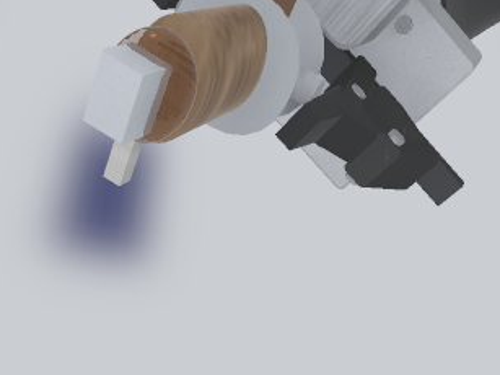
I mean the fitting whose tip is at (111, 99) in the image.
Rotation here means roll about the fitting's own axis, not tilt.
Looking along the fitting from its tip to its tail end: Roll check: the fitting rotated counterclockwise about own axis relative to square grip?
Yes
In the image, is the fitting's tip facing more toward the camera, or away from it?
Toward
